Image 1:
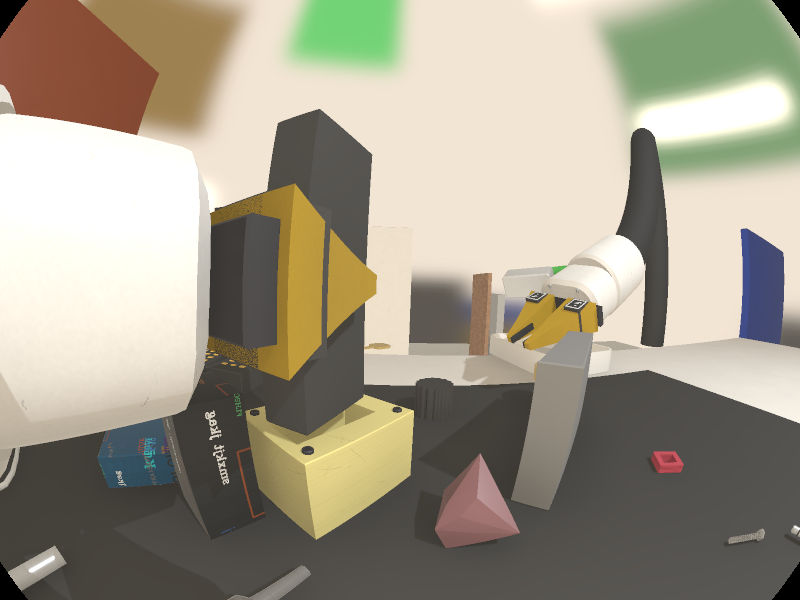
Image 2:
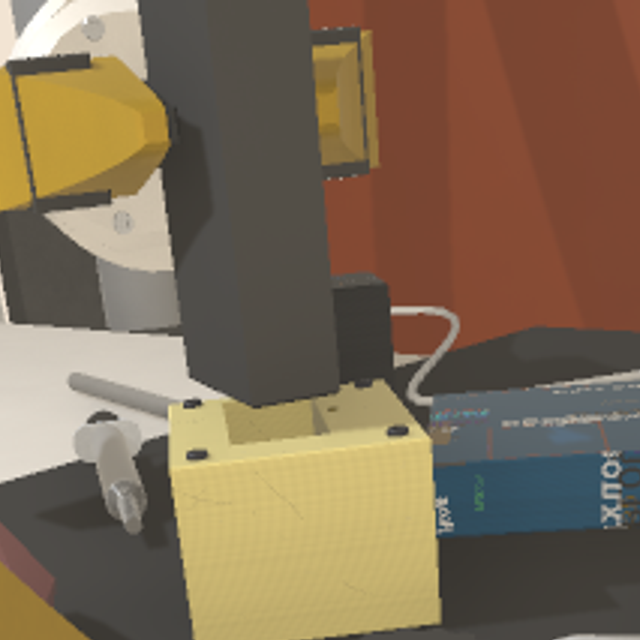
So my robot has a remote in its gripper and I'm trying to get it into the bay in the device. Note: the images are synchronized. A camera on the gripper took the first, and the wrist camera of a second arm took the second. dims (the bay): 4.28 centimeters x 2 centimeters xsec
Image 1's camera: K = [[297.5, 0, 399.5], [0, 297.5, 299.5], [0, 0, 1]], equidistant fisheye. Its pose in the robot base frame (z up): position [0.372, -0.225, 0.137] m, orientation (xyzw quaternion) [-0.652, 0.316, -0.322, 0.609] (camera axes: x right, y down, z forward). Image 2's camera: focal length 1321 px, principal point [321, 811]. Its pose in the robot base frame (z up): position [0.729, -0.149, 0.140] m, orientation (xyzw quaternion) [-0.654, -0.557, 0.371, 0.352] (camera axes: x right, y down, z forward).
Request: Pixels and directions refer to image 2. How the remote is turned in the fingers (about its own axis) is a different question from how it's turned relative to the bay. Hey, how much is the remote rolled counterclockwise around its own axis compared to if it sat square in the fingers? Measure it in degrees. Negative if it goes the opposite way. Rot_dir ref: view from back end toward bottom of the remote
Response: 8

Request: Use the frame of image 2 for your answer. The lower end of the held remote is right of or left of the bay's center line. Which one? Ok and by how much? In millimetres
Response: 1.8 mm left

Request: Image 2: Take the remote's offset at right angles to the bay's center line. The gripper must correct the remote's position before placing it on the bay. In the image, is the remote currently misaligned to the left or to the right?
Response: To the left

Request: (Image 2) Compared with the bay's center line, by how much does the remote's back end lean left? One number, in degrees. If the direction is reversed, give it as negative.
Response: 0

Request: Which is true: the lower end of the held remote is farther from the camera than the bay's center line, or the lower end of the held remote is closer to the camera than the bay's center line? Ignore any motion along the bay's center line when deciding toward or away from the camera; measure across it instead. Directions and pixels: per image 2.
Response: Farther

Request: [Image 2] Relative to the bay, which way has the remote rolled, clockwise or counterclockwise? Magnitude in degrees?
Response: 17 deg counterclockwise
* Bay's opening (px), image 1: [324, 418]
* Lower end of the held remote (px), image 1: [319, 410]
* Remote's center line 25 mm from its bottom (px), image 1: [317, 349]
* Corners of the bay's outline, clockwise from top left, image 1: [268, 424], [344, 399], [375, 411], [296, 444]
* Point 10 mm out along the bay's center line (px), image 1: [323, 397]
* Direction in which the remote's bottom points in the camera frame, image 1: [-0.04, 1.00, 0.05]
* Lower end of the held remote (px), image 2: [260, 386]
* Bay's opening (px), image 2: [272, 417]
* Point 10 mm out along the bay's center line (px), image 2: [267, 368]
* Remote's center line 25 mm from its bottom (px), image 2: [246, 259]
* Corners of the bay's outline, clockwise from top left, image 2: [222, 402], [310, 392], [330, 433], [230, 445]
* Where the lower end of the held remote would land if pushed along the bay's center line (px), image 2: [264, 414]
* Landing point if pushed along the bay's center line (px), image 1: [320, 422]

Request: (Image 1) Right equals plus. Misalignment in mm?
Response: -1.8 mm

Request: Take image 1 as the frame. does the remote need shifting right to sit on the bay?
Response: yes
